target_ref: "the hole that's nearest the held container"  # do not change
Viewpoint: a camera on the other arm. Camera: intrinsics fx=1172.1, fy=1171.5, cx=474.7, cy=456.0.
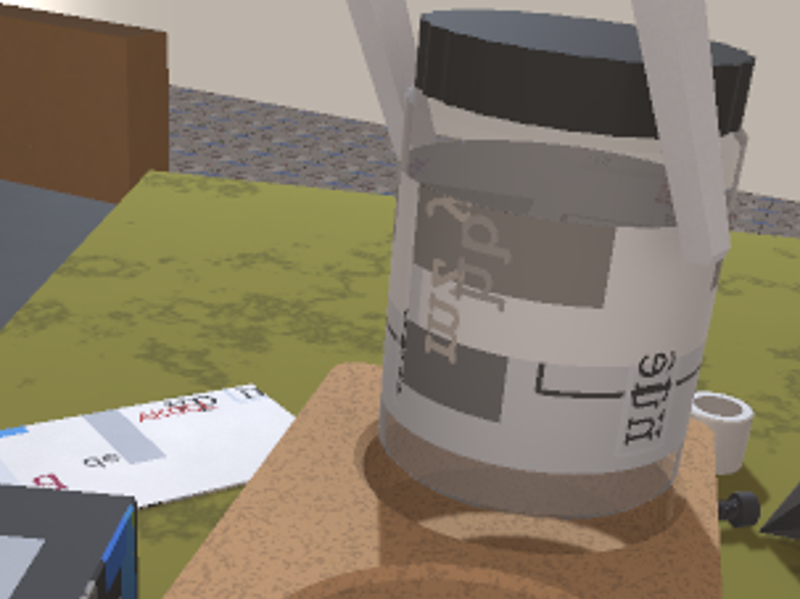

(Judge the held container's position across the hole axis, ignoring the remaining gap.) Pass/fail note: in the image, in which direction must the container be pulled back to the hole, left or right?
Left
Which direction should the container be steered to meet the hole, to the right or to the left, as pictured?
It should be steered to the left.
